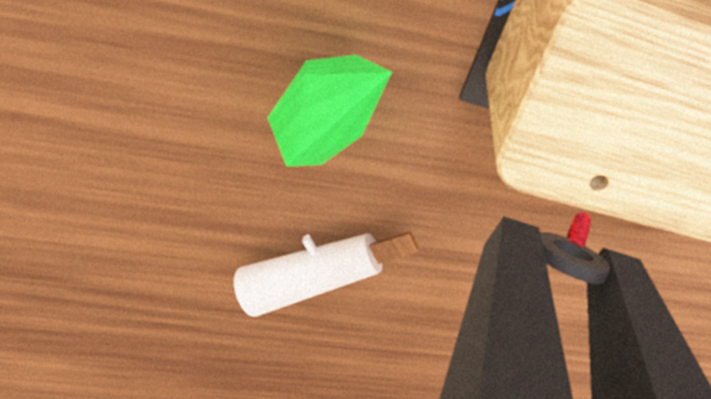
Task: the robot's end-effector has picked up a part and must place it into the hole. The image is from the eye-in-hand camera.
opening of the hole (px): (599, 183)
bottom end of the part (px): (582, 220)
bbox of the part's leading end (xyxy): [573, 212, 591, 229]
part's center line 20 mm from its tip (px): (575, 241)
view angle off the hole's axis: 39°
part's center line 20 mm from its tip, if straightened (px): (602, 289)
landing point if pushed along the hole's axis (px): (568, 172)
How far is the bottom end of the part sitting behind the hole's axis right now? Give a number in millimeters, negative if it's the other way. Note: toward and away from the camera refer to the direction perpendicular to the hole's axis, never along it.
-5.9
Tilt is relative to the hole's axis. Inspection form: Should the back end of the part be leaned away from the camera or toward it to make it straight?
The back end should be leaned 32° away from the camera.
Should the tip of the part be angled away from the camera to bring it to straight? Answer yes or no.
no
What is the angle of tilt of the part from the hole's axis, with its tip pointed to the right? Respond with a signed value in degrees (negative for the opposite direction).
6
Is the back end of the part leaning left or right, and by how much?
Left, 6°
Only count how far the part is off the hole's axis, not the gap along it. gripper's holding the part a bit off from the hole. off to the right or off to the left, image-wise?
to the left
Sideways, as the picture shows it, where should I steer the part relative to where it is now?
Further right
